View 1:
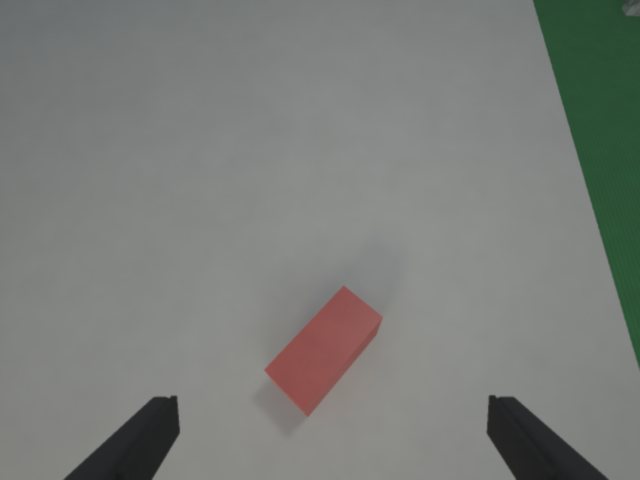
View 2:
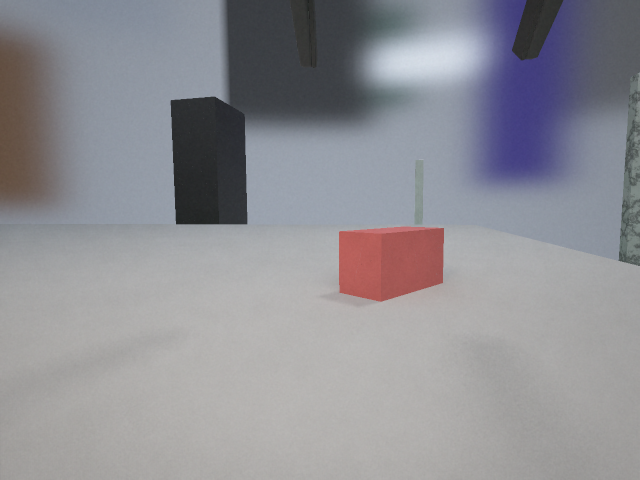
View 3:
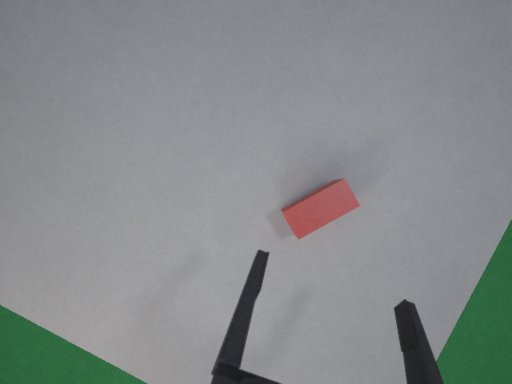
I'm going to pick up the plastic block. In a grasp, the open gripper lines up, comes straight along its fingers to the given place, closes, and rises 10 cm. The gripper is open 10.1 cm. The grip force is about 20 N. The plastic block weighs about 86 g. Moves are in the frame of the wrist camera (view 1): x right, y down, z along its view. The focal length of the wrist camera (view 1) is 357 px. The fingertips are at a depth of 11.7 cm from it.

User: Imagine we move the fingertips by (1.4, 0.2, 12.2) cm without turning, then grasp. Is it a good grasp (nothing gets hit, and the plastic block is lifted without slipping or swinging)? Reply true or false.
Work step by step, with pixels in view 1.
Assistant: Open fingertips: (271, 328) and (422, 327)
Their height above the table: 2.5 cm
Way in: clear.
The fingers overlap it by 2.5 cm from their tips.
Width at the pads: 6.0 cm
Once gripped, the pads press on it head-on.
Weight: about 86 g
Center of mass: (325, 350)
The pads can hold that.
Answer: true

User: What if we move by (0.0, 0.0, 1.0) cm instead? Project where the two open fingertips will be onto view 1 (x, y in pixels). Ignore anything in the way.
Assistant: (190, 400) and (473, 400)

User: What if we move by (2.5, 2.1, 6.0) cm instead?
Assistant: (277, 398) and (481, 397)

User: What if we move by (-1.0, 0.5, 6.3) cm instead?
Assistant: (208, 363) and (408, 362)
